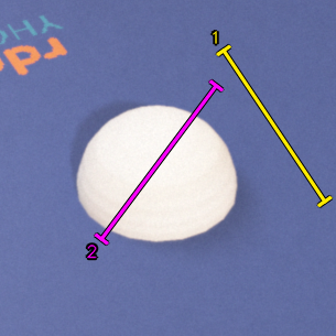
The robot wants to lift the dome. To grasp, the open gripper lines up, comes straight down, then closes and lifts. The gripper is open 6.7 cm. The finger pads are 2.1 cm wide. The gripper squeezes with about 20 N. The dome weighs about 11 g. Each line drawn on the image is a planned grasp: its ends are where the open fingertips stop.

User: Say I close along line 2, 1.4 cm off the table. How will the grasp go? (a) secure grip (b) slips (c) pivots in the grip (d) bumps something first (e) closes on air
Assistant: b
